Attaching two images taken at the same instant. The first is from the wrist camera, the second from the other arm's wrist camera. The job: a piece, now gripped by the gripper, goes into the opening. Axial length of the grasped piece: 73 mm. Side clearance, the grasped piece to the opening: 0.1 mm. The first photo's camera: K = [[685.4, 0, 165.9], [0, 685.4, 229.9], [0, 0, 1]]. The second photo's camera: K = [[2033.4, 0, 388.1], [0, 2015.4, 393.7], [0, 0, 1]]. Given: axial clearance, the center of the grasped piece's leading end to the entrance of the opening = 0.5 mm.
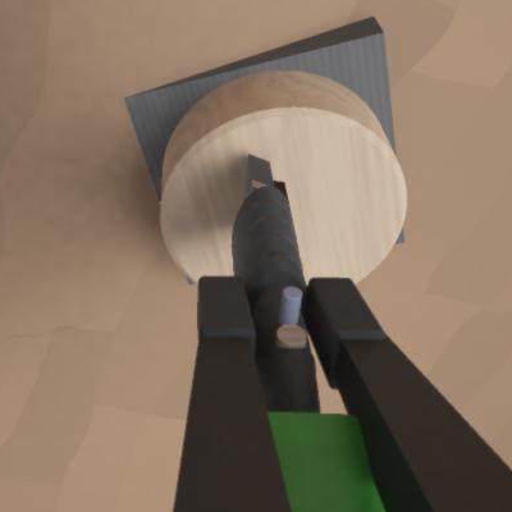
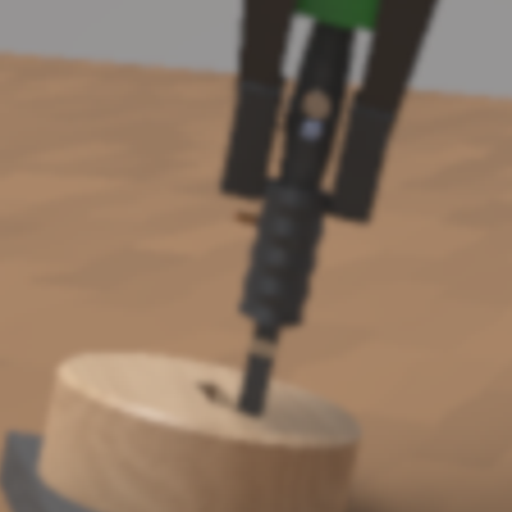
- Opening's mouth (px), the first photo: [280, 214]
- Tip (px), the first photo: [255, 191]
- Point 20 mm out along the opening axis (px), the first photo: [294, 290]
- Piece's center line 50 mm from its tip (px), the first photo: [290, 440]
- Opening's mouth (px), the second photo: [216, 395]
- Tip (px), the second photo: [250, 406]
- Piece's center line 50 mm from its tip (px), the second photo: [329, 49]
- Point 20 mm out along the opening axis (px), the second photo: [247, 257]
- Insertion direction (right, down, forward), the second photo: [-0.22, 0.96, 0.18]
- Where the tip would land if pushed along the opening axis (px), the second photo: [249, 410]
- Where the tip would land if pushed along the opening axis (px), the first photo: [254, 189]
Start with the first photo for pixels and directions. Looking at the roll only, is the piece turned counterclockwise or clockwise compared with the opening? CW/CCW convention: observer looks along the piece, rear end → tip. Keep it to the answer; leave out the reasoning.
Clockwise
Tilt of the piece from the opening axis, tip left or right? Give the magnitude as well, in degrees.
0 degrees
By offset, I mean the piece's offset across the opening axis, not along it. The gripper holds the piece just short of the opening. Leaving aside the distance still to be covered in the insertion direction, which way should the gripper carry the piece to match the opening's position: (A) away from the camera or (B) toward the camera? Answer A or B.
A
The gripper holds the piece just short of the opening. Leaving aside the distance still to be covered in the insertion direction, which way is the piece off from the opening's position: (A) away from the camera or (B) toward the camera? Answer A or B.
B
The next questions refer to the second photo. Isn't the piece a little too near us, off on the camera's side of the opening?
Yes
